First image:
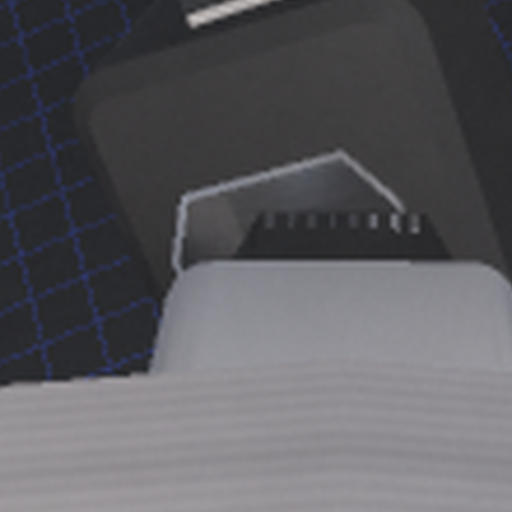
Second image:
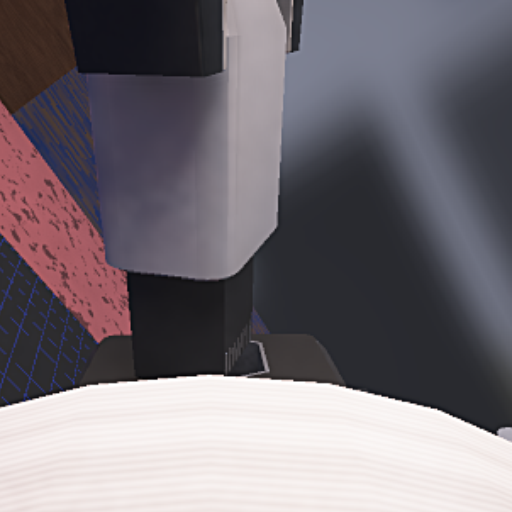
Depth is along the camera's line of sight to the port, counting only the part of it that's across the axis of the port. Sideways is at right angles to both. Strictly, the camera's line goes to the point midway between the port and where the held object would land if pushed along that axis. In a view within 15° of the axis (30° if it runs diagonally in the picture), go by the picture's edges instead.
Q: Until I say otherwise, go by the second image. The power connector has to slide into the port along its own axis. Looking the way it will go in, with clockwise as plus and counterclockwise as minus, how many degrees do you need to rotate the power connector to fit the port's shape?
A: -20°
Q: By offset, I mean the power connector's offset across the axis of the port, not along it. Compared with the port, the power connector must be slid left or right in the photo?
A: Right
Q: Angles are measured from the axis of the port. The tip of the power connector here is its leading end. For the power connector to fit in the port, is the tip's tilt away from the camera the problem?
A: Yes
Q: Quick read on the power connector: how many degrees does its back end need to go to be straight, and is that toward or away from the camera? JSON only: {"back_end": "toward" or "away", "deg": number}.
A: {"back_end": "away", "deg": 10}
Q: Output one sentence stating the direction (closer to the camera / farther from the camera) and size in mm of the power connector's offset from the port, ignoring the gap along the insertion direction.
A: The power connector is 3.8 mm closer to the camera.
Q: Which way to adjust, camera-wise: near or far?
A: Far.
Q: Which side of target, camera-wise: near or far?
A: Near.
